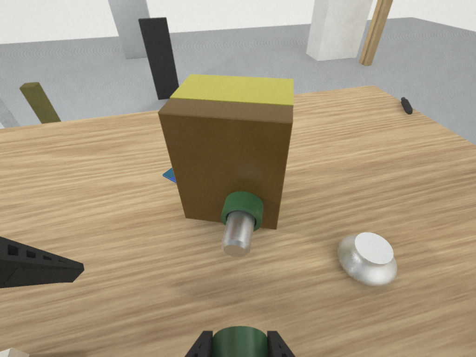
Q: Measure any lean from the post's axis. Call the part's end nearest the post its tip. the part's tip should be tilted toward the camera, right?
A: yes
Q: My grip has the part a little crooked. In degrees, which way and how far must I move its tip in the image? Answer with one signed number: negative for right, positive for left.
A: -9°
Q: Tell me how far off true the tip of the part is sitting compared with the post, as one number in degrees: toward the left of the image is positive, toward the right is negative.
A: 9°
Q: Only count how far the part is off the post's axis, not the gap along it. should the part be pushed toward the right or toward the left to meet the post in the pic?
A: toward the left
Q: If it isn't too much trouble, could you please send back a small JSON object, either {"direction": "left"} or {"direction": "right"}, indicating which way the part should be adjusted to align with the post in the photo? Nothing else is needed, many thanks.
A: {"direction": "left"}
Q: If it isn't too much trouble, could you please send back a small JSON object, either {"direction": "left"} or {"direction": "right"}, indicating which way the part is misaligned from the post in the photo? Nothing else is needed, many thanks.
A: {"direction": "right"}
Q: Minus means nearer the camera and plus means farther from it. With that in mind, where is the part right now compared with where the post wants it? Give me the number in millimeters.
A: +12 mm
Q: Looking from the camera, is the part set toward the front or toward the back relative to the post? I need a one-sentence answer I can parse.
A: It is set toward the back.
